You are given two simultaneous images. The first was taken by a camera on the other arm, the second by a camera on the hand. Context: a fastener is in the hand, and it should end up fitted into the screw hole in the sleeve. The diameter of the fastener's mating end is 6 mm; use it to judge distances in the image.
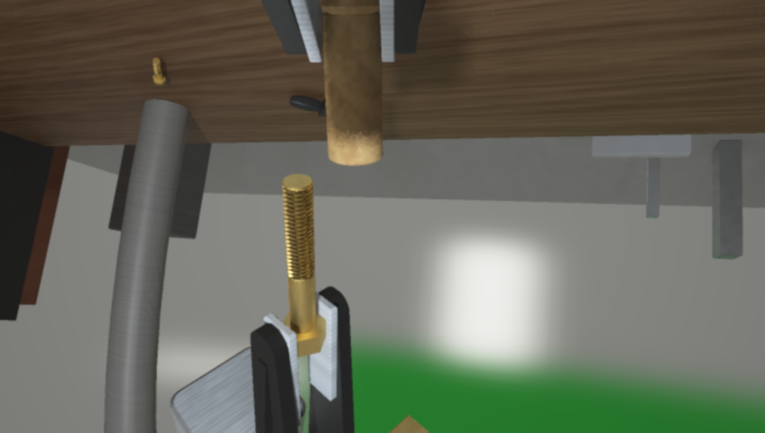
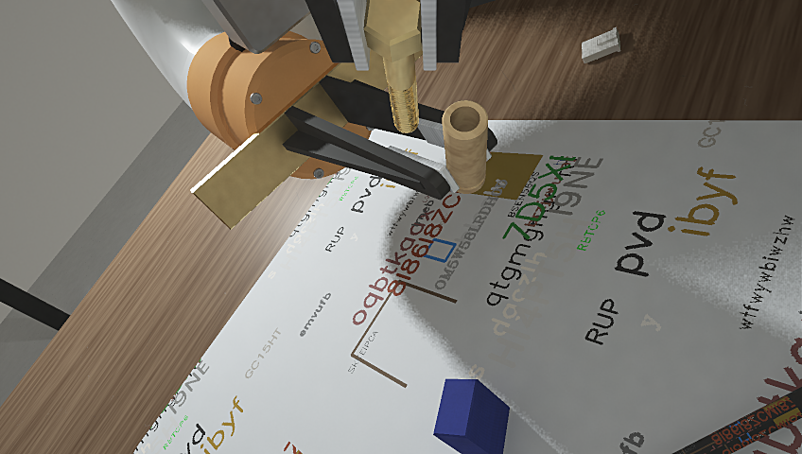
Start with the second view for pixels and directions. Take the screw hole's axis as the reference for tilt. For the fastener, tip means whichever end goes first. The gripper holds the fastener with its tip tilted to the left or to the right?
The tip is tilted to the left.
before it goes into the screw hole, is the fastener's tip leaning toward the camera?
no
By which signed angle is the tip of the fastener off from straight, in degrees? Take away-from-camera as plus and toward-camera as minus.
+9°
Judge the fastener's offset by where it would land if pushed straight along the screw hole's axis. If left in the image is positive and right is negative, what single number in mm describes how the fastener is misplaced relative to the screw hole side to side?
+14 mm
